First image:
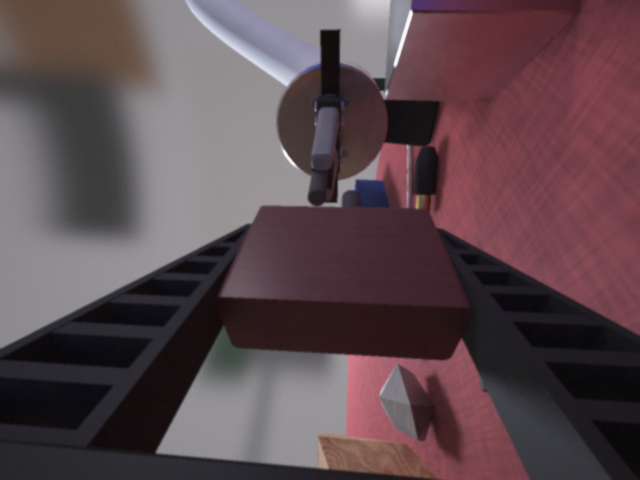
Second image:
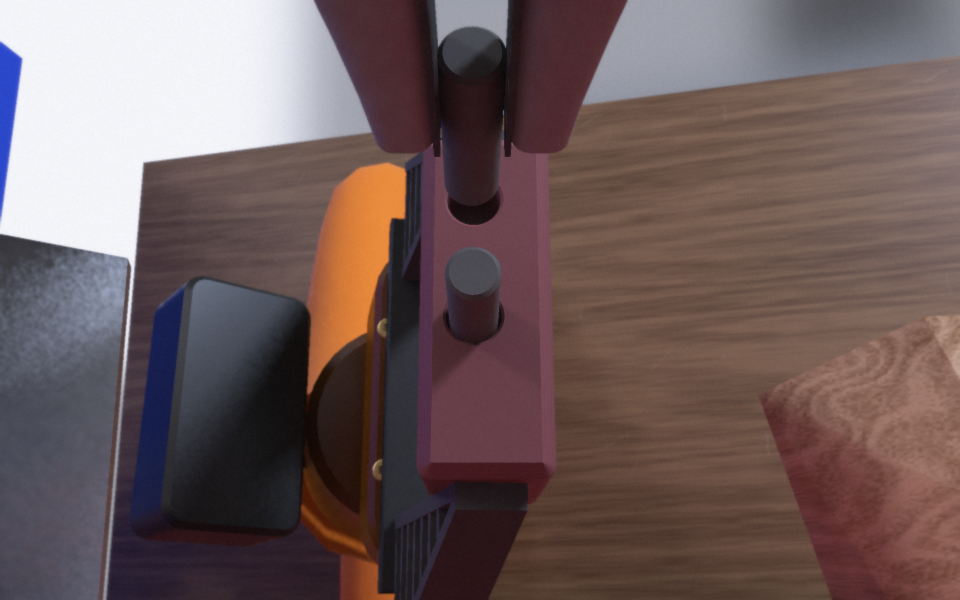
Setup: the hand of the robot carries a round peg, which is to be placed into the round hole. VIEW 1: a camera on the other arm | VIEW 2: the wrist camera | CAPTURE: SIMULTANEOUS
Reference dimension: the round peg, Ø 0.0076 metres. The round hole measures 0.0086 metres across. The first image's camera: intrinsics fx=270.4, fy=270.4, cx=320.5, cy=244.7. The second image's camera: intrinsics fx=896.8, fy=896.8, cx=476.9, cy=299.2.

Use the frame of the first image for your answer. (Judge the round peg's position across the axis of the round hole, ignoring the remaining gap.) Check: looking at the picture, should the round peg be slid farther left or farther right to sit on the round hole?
Farther left

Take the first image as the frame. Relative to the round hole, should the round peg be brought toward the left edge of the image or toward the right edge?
It should be brought toward the left edge.

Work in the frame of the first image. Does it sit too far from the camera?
No.
